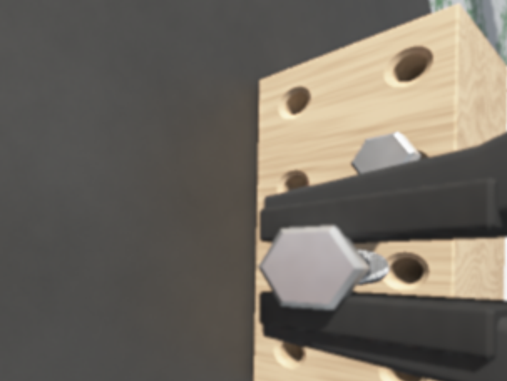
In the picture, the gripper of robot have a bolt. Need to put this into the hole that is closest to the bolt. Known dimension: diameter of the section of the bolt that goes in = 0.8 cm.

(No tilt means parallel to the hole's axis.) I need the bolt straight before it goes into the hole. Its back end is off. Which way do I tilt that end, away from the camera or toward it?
Away from the camera.
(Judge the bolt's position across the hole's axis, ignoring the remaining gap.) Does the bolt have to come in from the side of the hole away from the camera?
No
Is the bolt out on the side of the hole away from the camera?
No
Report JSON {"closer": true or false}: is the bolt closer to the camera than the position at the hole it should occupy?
{"closer": true}
